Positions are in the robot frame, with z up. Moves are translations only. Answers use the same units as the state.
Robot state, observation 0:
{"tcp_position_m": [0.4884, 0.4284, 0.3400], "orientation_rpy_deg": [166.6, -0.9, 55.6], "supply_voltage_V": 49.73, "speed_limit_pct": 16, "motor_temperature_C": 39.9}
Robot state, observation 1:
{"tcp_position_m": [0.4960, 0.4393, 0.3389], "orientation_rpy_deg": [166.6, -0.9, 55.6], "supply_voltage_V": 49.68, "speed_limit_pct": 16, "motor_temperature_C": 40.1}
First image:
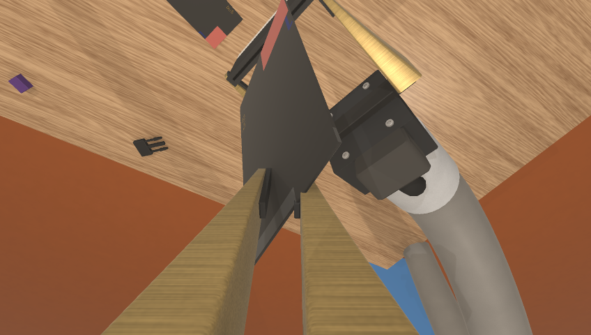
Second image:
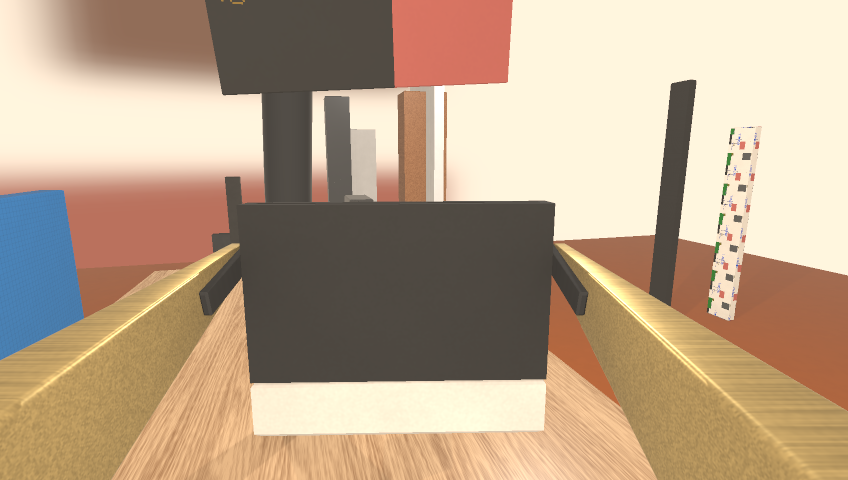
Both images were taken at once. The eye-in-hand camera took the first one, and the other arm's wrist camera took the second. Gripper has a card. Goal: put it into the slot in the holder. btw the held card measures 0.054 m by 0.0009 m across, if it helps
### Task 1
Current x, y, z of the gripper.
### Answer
[0.4960, 0.4393, 0.3389]
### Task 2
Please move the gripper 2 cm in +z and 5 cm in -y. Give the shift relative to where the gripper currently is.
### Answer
[0.0000, -0.0500, 0.0200]
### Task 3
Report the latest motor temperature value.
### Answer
40.1 C
